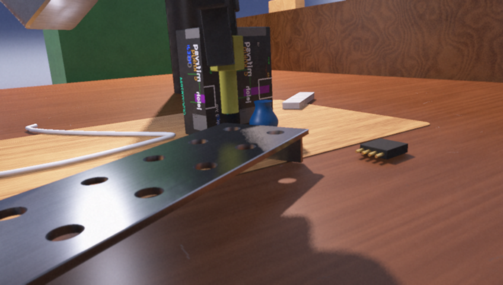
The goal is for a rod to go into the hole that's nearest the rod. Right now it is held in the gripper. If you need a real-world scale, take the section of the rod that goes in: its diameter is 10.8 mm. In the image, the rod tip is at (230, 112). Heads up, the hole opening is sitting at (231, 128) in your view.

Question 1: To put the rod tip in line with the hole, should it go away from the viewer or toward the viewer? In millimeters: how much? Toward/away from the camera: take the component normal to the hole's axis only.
Unclear from this view: somewhere between 6.0 mm toward and 7.0 mm away. A closer look or another angle would help.
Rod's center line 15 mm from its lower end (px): (228, 89)
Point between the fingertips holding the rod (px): (225, 64)
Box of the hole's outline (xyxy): [223, 127, 240, 130]
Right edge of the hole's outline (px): (240, 128)
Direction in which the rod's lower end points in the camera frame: [0.05, 0.97, 0.24]
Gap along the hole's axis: 11.2 mm
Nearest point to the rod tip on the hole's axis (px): (230, 111)
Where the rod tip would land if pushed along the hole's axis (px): (231, 129)
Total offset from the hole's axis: 0.9 mm
